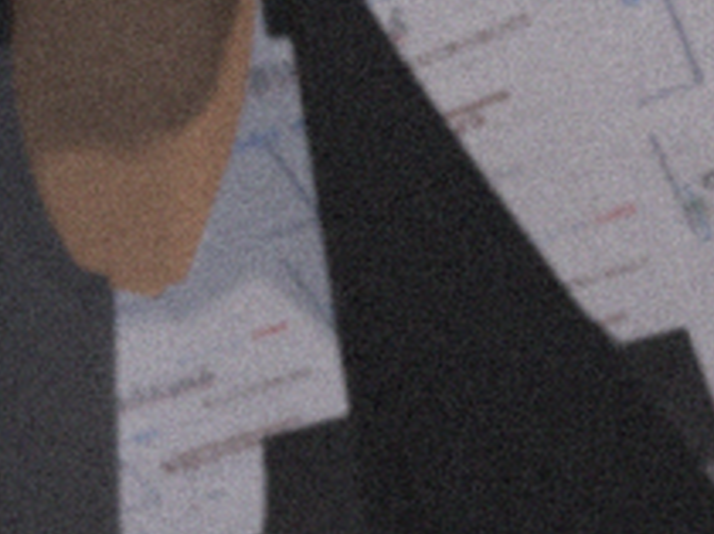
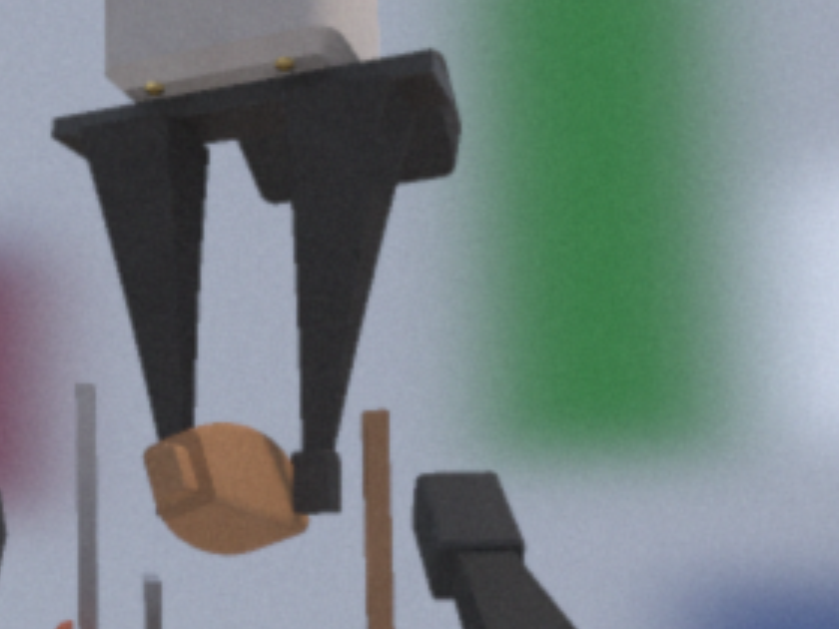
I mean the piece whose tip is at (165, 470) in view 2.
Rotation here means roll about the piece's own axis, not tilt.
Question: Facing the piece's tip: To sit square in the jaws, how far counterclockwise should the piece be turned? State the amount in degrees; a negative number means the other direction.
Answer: -18
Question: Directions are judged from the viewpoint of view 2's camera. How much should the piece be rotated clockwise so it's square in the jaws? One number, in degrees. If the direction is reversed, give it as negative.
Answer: 18
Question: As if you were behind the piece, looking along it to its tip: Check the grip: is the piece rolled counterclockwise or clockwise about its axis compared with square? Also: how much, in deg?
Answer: clockwise, 18°
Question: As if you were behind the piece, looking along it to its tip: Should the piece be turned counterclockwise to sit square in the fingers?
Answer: yes
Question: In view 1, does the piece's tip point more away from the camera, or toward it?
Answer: away
